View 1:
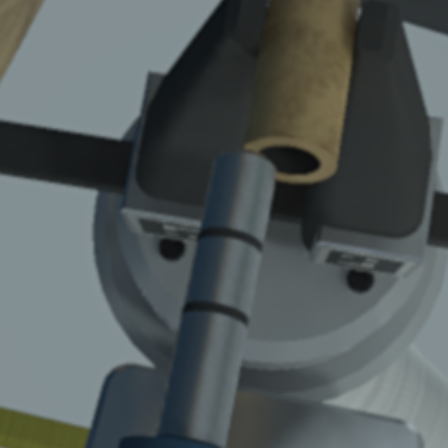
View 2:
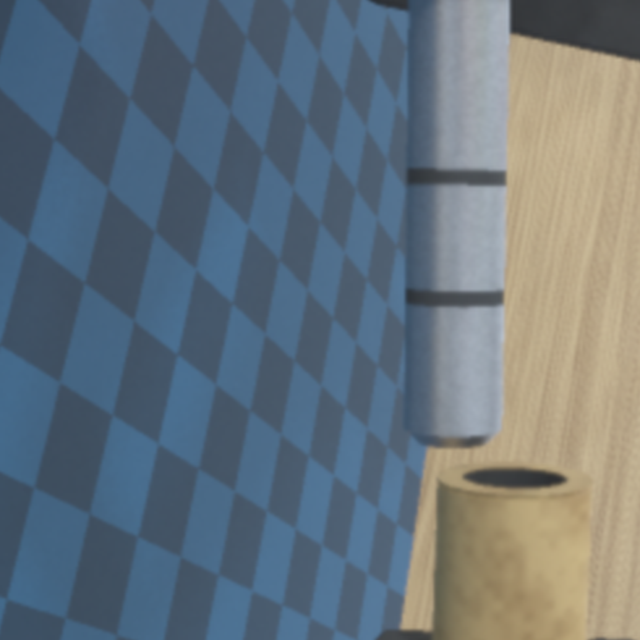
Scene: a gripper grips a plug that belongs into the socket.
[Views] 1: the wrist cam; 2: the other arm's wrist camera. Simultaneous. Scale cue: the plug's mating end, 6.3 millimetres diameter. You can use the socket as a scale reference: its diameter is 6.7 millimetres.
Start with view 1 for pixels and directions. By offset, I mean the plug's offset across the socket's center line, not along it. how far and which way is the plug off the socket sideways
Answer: 4.2 mm left

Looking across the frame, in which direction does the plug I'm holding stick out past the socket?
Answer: To the left.

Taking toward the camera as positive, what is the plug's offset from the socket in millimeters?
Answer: 2.1 mm

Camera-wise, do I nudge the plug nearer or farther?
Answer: farther
